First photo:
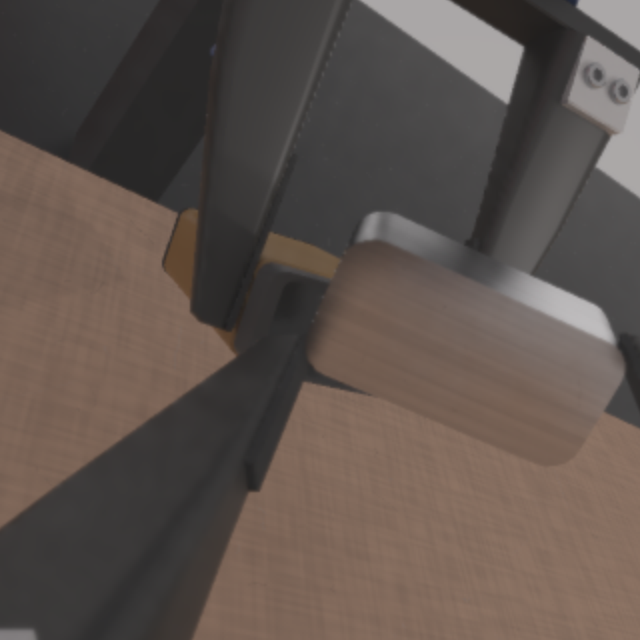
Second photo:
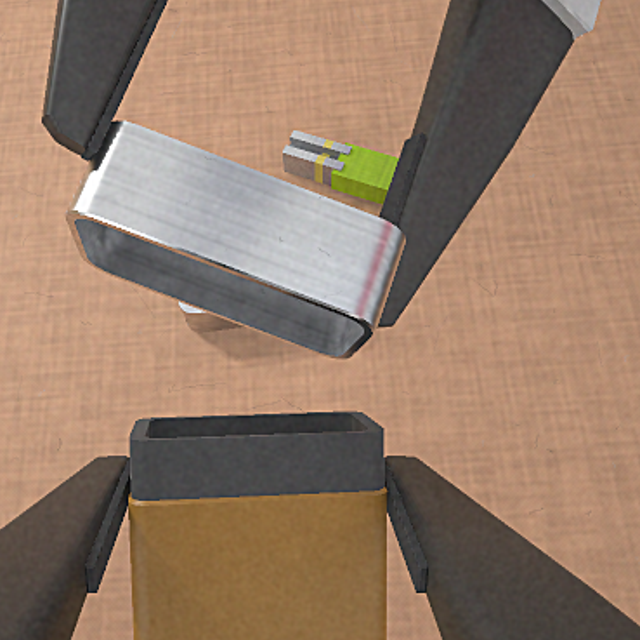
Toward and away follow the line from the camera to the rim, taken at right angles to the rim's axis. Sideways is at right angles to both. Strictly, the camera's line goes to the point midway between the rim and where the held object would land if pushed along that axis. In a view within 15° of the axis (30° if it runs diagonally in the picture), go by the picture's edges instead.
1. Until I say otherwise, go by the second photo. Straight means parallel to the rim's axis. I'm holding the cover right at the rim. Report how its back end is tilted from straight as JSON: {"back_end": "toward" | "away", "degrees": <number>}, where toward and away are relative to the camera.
{"back_end": "away", "degrees": 21}
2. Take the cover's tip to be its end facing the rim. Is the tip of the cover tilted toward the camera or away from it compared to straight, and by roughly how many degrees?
Toward the camera, 21°
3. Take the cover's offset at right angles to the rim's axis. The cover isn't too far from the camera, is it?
No, it isn't.
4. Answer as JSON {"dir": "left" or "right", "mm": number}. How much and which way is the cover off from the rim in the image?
{"dir": "left", "mm": 5}
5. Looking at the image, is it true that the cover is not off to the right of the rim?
Yes
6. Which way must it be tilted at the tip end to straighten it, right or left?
right
